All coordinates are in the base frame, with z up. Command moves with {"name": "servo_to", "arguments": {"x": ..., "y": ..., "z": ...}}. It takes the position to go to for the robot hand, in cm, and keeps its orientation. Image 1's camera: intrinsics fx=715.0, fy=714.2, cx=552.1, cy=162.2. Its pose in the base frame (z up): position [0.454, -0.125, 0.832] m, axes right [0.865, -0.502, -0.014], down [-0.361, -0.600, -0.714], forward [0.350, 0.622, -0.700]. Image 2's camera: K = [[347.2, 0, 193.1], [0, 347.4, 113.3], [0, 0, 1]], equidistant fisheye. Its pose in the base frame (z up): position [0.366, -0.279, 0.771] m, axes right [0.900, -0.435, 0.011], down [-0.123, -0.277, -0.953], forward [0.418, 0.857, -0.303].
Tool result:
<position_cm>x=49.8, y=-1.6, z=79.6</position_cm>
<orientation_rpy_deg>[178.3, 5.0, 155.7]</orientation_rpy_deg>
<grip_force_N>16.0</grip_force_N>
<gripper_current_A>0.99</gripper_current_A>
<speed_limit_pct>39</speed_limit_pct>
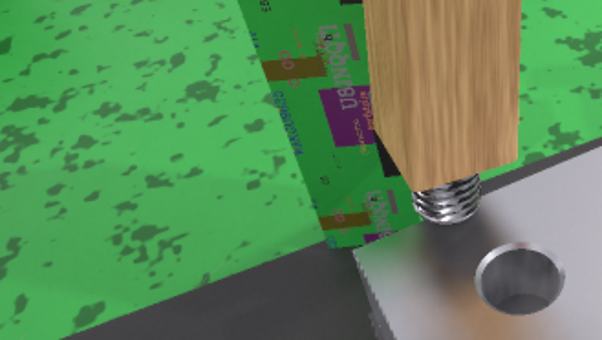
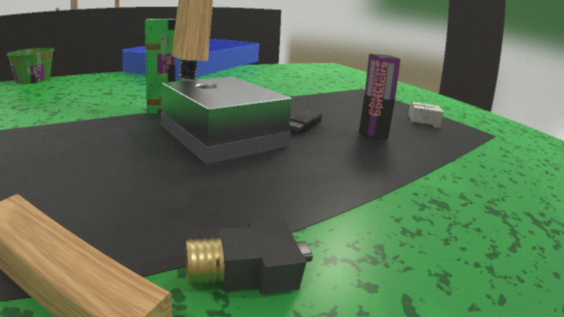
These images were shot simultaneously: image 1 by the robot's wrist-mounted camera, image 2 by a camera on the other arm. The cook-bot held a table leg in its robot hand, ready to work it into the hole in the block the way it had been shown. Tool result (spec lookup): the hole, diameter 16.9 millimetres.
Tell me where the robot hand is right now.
x=49.8, y=-1.6, z=79.6

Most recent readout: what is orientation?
[178.3, 5.0, 155.7]
